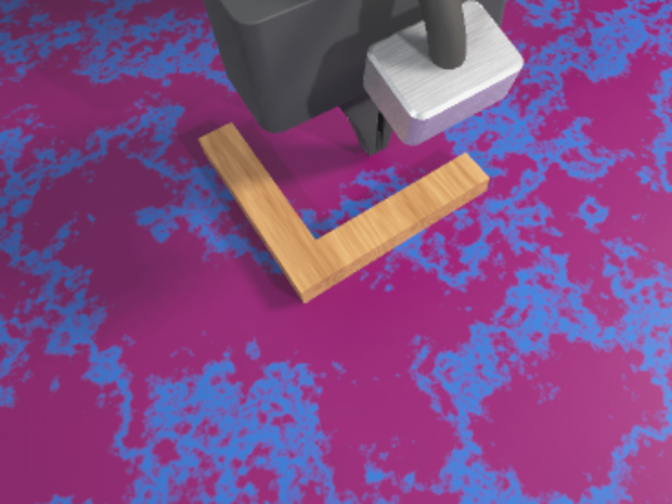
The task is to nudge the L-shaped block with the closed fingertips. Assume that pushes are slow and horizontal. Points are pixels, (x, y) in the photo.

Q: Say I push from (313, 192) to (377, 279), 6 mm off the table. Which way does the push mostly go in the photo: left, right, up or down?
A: down

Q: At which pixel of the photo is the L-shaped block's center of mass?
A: (330, 210)

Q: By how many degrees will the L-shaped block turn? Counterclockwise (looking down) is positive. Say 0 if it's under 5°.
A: 0
